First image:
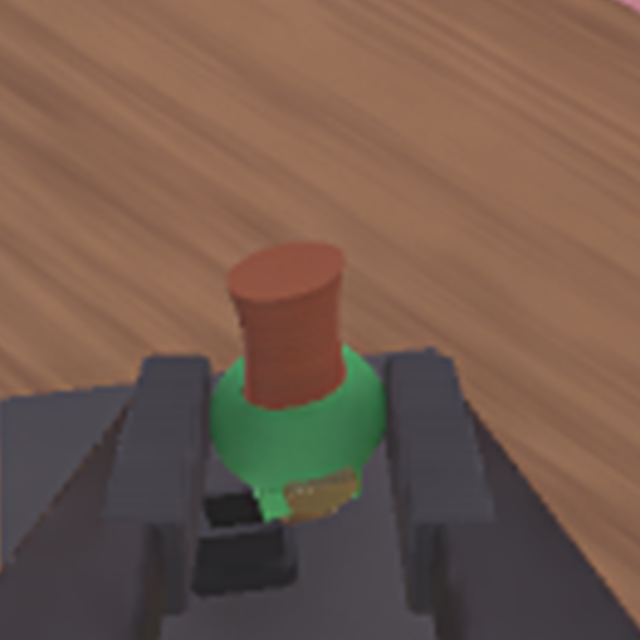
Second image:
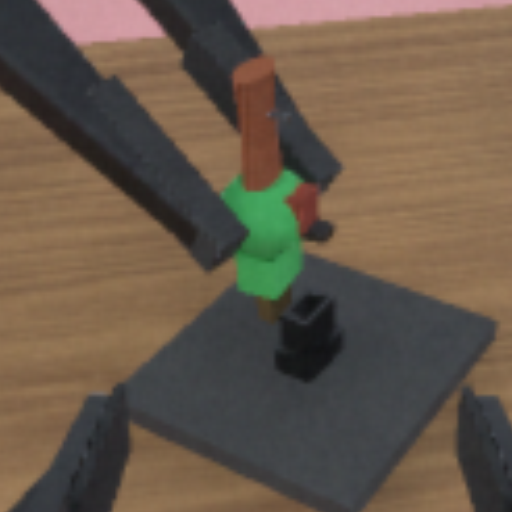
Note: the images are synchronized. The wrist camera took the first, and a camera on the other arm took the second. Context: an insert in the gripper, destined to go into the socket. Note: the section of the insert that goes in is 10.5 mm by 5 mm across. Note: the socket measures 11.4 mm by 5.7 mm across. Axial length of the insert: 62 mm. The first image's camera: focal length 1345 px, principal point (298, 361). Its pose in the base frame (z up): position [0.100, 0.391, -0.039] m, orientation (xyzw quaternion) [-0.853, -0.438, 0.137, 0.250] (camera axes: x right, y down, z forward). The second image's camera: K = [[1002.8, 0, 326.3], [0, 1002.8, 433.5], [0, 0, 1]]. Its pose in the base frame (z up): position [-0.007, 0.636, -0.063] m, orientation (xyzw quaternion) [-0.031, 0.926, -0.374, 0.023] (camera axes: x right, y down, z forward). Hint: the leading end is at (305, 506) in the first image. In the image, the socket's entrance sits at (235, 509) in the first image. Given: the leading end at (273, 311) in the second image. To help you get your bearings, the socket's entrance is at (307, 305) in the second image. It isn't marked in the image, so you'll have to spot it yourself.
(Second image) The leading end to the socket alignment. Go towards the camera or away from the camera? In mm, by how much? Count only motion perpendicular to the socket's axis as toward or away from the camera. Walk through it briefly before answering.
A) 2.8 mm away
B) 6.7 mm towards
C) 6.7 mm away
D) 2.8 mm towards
The second image: leading end at (273, 311), socket at (307, 305)
The first image: leading end at (305, 506), socket at (235, 509)
Let g be the gap along the axis, d the offset away from the second image's camera, and s the offset to the right in the second image
s ≈ -8.5 mm
In the second image it looks -1.3 mm out along the axis: 0.78 g + 0.62 d + 0.01 s = -1.3
In the first image it looks -0.9 mm out along the axis: 0.45 g - 0.52 d + 0.72 s = -0.9
Solving: g = 3.8 mm, d = -6.7 mm
Answer: C
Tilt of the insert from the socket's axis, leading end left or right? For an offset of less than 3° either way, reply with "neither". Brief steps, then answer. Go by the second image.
Leading end at (273, 311)
50 mm back along its center line: (258, 123)
If it were straight, that would be at (260, 127)
The difference has a component of 1.5 px left
At about 4.69 px/mm, that's 1.5 / 4.69 = 0.3 mm
Its top leans asin(0.3 / 50) = 0° that way
Answer: neither
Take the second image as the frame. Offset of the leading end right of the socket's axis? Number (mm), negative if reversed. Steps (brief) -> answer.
Leading end at (273, 311), socket at (307, 305)
Gap along the axis ≈ 3.9 mm
Pushed straight in, it lands at (274, 323)
Its miss has a component of 33.5 px left
Scale that way ≈ 3.94 px/mm
Offset = 33.5 / 3.94 = 8.5 mm
Answer: -8.5
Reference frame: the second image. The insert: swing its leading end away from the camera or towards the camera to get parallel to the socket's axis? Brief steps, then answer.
Leading end at (273, 311)
50 mm back along its center line: (258, 123)
If it were straight, that would be at (260, 127)
The difference has a component of 4.8 px away from the camera
At about 2.36 px/mm, that's 4.8 / 2.36 = 2.0 mm
Its top leans asin(2.0 / 50) = 2° that way, so its leading end points towards the camera
Answer: Away
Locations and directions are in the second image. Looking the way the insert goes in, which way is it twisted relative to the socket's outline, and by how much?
Counterclockwise, 8°
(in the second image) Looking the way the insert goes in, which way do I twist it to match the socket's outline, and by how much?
Clockwise, 8°
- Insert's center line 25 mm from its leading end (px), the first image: (299, 427)
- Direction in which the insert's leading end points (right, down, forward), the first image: [0.04, 0.52, 0.85]
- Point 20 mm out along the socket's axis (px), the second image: (304, 240)
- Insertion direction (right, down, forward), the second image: [0.02, 0.70, 0.72]
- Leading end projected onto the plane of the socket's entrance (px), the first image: (305, 518)
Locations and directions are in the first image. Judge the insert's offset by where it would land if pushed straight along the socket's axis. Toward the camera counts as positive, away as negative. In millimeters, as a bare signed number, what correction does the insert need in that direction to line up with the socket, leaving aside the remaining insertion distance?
-2.4
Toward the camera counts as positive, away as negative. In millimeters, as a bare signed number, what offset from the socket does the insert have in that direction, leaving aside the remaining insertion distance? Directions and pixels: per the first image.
2.4
